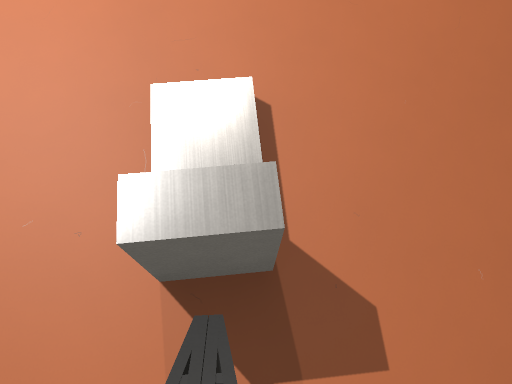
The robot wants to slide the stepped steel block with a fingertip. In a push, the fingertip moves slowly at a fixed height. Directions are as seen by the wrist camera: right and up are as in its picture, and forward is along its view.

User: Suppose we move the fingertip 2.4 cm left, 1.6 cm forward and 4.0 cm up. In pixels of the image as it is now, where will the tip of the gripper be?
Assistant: (138, 184)

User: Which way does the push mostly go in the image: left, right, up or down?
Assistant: up

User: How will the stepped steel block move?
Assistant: It slides, and turns clockwise by about 25° (seen from above).
